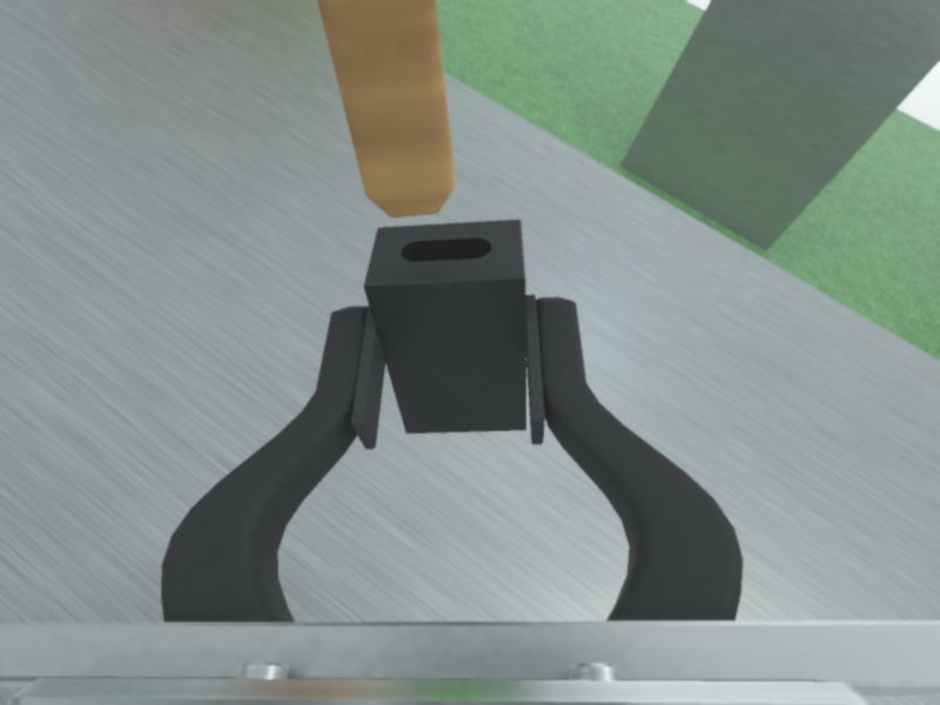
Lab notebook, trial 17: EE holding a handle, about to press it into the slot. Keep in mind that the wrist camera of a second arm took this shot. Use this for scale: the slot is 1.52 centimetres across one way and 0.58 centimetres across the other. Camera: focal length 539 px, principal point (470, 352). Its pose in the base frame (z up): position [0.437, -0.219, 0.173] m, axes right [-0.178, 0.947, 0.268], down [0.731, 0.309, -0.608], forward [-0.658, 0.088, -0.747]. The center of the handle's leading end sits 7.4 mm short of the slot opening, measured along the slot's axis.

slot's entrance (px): (445, 249)
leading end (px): (414, 211)
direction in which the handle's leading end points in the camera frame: [0.08, 0.68, 0.73]
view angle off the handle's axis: 59°
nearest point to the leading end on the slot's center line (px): (440, 210)
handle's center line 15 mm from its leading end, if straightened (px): (397, 116)
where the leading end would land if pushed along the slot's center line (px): (421, 249)
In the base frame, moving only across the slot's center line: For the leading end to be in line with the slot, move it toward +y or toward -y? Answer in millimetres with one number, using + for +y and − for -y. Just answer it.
3.9
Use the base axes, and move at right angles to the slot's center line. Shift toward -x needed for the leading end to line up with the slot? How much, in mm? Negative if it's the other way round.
0.4
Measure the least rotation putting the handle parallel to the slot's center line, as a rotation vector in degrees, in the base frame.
[0, 0, 0]
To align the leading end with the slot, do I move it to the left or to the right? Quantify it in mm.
right, 4.1 mm
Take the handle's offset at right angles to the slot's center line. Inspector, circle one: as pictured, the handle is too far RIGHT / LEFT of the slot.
Left
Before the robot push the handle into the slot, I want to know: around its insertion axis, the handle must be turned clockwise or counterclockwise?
Clockwise
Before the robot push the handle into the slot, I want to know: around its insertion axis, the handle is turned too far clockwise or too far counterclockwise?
Too far counterclockwise
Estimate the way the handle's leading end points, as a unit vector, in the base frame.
[0.01, 0.35, -0.94]
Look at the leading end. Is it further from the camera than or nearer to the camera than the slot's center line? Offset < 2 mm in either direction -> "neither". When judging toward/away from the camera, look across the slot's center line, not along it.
neither
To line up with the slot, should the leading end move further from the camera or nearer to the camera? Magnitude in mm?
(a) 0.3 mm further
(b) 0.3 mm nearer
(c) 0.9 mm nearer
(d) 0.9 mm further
c
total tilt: 0°
